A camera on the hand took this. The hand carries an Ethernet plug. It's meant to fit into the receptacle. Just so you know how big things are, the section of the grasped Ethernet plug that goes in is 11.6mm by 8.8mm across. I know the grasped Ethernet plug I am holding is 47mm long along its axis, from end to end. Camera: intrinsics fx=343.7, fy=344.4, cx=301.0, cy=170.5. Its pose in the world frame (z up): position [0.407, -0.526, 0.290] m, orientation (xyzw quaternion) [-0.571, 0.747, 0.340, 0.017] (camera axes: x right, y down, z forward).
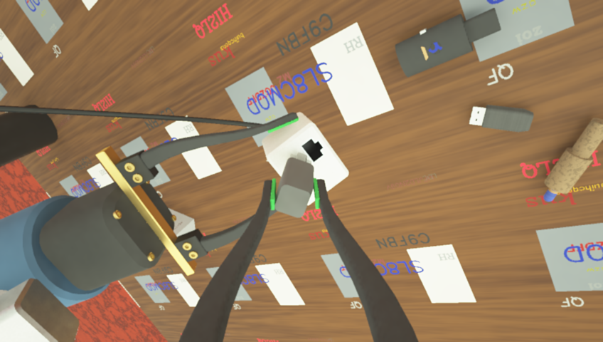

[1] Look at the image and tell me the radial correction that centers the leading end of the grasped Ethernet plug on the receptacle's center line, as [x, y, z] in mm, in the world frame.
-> [2.8, -7.2, -5.5]

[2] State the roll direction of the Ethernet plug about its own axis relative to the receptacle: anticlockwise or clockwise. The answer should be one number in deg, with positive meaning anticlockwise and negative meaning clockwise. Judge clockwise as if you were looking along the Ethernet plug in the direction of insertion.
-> 35

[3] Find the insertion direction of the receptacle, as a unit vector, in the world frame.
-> [0.00, 0.61, -0.79]

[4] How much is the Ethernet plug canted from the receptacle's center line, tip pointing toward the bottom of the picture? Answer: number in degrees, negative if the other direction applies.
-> -2

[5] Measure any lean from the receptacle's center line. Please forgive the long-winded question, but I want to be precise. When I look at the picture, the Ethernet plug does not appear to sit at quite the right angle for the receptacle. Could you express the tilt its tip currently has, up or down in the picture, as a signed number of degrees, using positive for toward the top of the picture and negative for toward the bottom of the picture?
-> +2°

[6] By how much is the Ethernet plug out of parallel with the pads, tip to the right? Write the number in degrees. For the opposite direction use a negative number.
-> 5

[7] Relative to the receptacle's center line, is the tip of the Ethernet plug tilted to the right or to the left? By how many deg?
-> right, 14 deg

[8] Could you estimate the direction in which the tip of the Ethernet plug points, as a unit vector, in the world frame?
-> [-0.05, 0.40, -0.91]

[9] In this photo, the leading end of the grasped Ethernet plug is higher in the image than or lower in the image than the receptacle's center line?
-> lower

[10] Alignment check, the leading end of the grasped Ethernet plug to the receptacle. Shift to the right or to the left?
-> right
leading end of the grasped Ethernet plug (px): (299, 162)
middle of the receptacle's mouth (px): (312, 150)
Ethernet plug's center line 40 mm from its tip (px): (293, 194)
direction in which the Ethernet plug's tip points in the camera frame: [0.05, -0.36, 0.93]
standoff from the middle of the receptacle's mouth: 0.17 cm
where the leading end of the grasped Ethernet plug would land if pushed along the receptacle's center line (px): (298, 161)
